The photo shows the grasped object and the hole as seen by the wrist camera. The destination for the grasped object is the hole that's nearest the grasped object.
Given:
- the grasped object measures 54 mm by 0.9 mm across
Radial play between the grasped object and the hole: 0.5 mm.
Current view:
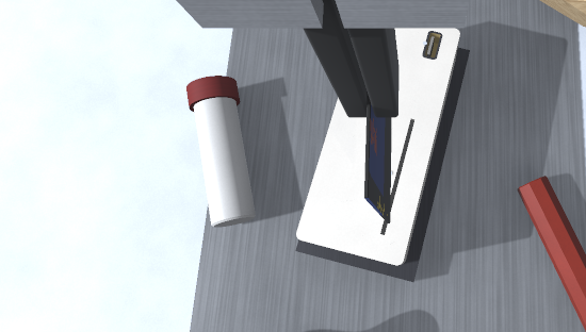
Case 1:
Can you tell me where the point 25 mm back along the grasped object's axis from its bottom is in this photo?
[386, 137]
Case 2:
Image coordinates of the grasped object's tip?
[390, 152]
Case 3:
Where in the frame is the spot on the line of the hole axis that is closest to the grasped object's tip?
[393, 158]
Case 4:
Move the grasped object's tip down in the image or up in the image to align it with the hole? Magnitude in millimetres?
2.5 mm down
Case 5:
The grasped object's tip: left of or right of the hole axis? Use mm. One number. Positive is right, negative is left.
-1.4
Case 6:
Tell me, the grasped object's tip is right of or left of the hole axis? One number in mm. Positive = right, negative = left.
-1.4
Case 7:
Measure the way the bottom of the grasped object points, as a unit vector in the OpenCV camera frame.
[0.00, 0.28, 0.96]
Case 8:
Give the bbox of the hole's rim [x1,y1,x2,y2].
[380, 119, 414, 234]
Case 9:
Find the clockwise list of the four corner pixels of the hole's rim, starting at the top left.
[410, 119], [414, 120], [384, 234], [380, 233]
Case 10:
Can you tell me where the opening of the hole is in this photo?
[398, 175]
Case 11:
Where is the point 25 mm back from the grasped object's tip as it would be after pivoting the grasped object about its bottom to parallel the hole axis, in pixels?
[386, 137]
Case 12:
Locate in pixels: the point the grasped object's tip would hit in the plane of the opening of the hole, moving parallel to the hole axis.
[395, 169]
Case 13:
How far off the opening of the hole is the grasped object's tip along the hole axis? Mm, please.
Unclear from nearly end-on: about 25 to 50 mm. A look from the side would settle it.
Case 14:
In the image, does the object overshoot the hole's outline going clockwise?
No.
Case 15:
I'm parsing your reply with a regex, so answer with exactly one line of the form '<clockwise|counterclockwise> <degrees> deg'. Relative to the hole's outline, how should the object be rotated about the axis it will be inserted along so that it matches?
clockwise 14 deg
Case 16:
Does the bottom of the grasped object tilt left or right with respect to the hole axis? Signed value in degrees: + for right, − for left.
0
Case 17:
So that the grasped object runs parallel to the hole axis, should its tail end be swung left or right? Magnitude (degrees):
0°
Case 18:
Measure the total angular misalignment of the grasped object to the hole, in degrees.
0
